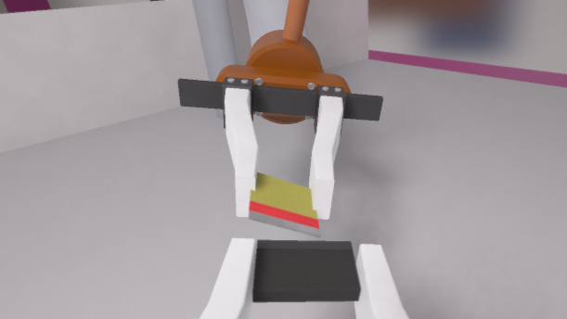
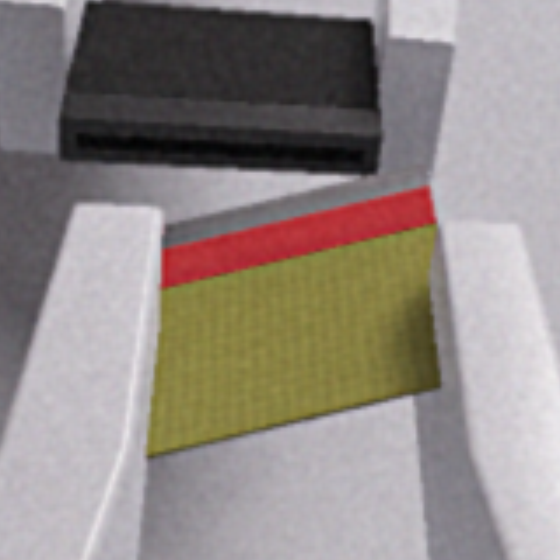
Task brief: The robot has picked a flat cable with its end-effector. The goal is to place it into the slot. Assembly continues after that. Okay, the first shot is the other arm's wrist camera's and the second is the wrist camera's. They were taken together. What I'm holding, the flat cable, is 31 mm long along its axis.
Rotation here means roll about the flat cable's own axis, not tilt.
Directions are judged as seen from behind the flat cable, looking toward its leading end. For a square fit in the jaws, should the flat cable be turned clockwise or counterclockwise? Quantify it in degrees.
clockwise, 19°

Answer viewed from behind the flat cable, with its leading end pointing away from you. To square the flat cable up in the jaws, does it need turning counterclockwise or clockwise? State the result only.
clockwise
